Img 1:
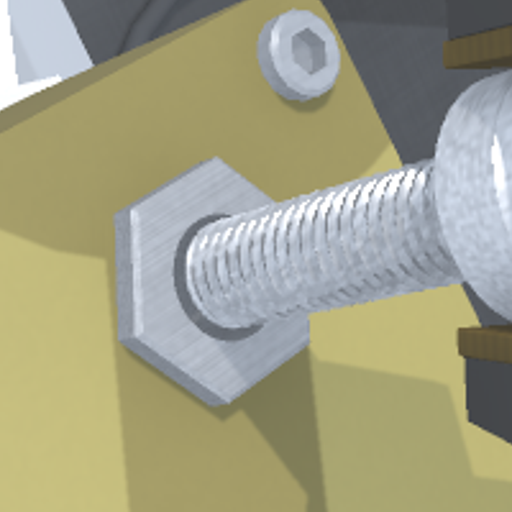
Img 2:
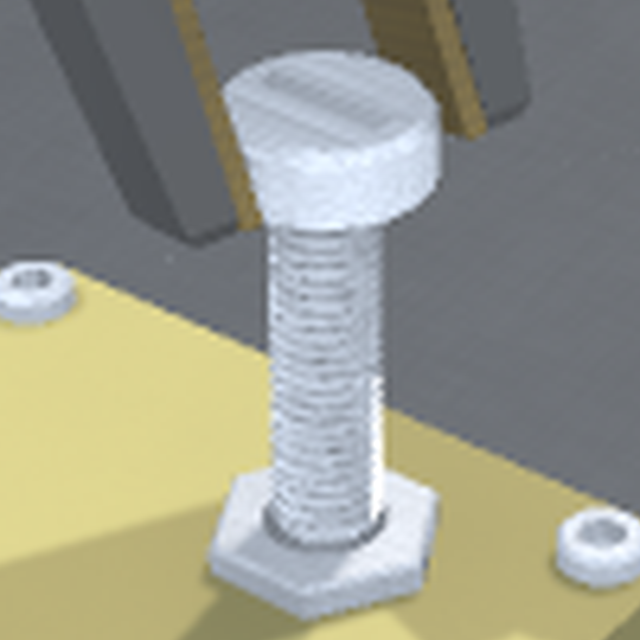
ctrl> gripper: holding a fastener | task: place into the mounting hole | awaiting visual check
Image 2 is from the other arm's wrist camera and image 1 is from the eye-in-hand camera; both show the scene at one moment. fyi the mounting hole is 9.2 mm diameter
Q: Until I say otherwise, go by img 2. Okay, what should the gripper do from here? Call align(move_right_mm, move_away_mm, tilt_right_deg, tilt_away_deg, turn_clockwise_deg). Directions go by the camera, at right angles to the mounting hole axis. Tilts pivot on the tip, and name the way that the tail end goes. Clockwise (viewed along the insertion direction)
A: align(0.0, -0.2, -1, 2, 0)
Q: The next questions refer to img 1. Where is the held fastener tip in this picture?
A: [226, 275]
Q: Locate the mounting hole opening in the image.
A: [226, 277]
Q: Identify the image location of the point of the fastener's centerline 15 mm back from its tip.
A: [368, 239]
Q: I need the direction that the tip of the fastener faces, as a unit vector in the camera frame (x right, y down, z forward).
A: [-0.62, 0.22, 0.76]
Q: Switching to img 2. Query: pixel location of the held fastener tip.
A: [325, 511]
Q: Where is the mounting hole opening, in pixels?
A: [325, 516]
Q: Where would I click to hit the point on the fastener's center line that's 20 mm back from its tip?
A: [325, 279]
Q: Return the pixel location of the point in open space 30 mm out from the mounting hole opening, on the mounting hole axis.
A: [315, 153]
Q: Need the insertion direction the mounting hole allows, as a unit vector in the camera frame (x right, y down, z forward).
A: [-0.01, 0.87, 0.48]
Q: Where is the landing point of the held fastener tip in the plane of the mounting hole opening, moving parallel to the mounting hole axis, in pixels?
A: [326, 514]
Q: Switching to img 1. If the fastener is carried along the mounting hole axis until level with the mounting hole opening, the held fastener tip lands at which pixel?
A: [224, 275]
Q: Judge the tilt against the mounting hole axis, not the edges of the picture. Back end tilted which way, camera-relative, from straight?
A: Away from the camera.
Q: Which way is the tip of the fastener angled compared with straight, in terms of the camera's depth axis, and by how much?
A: Toward the camera, 2°
